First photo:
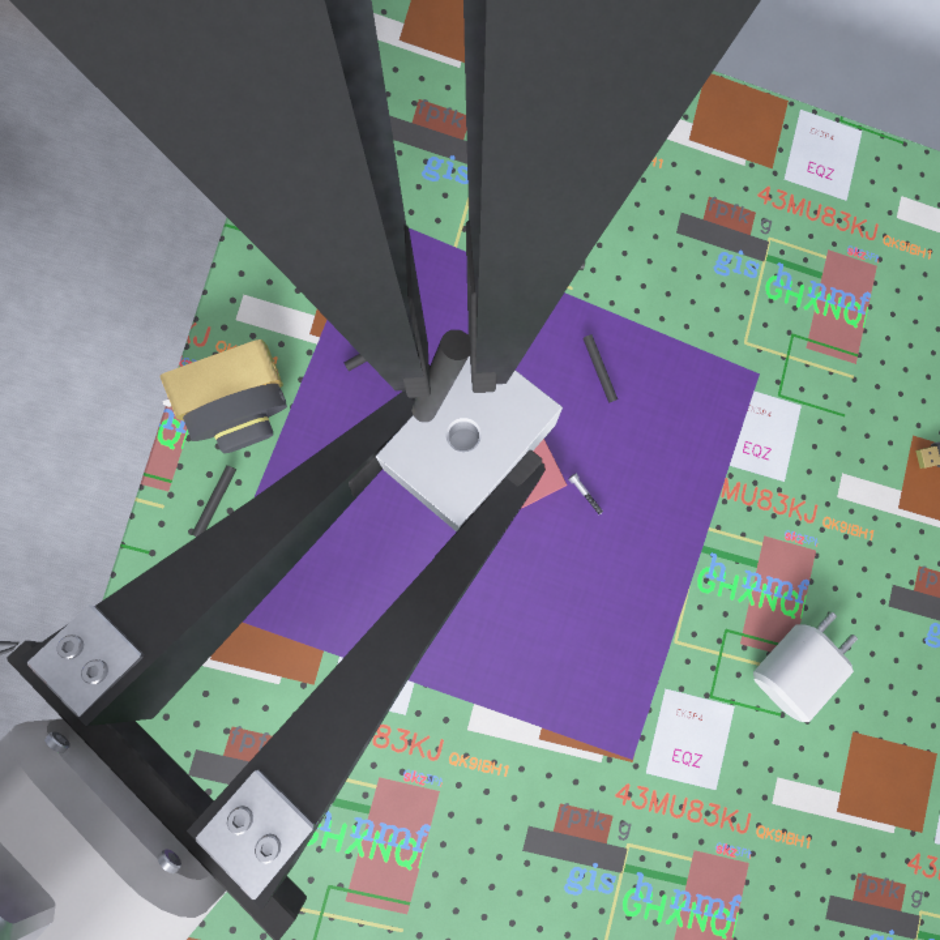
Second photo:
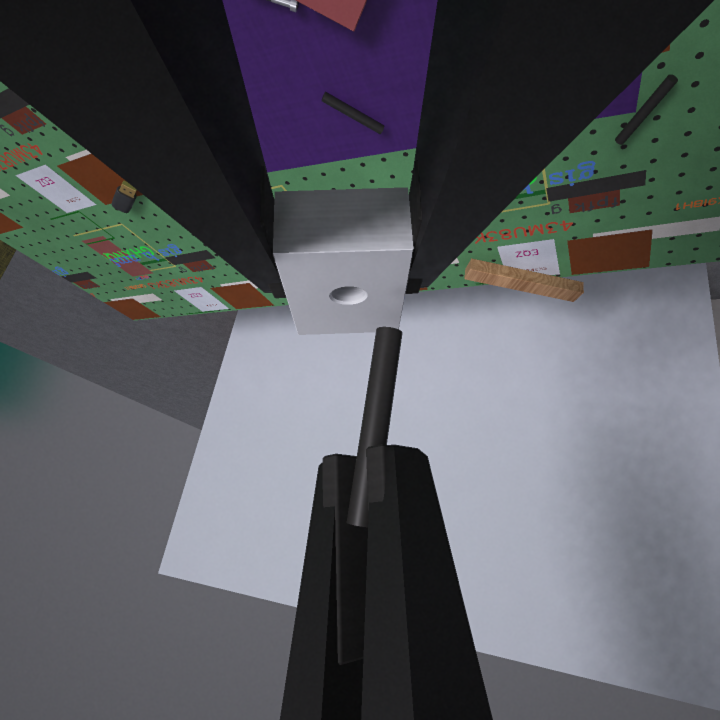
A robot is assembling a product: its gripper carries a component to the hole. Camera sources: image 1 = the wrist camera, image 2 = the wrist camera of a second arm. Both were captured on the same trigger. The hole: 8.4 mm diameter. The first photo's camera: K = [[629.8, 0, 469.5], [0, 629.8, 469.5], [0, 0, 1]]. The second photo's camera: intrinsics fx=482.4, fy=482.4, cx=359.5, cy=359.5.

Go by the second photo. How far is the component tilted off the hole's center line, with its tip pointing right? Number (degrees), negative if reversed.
11.1
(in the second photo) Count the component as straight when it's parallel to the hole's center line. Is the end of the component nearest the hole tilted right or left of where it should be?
right
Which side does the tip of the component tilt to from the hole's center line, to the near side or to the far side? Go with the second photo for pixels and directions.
Near side
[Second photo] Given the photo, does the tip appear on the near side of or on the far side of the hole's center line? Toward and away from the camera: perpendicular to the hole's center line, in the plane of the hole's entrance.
Near side
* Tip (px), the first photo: (424, 410)
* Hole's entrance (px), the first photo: (463, 435)
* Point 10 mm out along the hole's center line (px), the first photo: (463, 423)
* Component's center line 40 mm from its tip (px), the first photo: (453, 351)
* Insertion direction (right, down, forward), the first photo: [0.01, 0.24, 0.97]
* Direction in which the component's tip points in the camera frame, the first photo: [-0.21, 0.20, 0.96]
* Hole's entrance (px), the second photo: (348, 295)
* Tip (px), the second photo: (389, 331)
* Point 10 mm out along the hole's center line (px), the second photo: (349, 332)
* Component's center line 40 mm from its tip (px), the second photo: (363, 509)
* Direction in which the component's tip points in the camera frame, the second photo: [0.15, -0.96, 0.23]
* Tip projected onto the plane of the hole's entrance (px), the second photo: (386, 286)
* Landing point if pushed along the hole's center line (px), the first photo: (427, 425)
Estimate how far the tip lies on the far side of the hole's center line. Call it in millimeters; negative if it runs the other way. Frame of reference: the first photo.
4.3
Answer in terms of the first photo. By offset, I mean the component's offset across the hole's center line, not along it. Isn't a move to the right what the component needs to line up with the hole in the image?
Yes
